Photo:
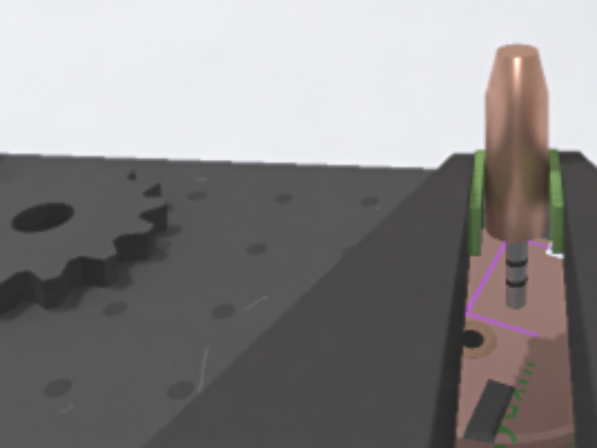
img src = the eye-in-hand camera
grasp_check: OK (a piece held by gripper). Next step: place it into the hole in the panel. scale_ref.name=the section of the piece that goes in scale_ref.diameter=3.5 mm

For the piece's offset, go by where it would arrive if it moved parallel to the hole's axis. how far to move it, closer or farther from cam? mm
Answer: closer, 1.7 mm
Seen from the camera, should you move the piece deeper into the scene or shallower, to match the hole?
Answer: Shallower
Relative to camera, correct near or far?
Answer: Near
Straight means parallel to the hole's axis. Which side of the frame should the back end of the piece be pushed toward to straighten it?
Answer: Right
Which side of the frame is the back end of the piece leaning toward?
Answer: Left
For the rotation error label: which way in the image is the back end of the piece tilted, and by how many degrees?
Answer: Left, 8°
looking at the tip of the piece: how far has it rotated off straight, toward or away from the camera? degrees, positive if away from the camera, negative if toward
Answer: -3°
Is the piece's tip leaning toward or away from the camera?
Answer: It's leaning toward the camera.
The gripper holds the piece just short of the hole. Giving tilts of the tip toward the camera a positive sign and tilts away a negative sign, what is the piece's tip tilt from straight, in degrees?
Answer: +3°
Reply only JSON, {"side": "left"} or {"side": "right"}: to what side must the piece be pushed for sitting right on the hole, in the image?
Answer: {"side": "left"}
